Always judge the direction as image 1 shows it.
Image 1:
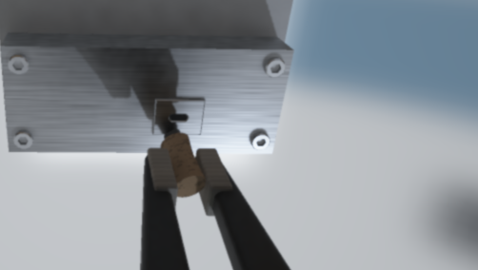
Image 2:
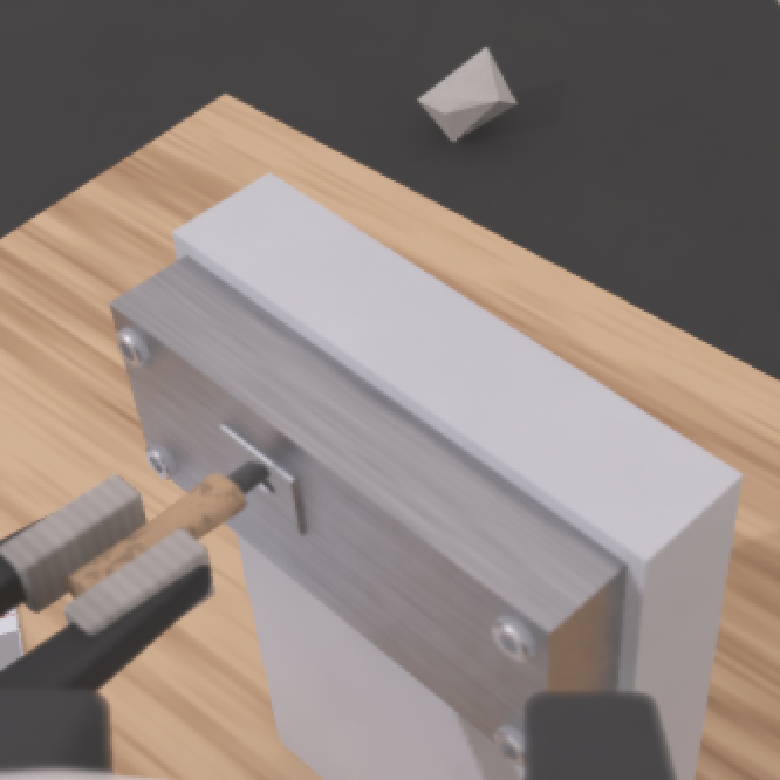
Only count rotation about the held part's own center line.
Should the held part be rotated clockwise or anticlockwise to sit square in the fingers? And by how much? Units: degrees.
Clockwise, 29°

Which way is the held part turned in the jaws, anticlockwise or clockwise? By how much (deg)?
Anticlockwise, 29°

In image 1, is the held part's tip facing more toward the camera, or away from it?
Away
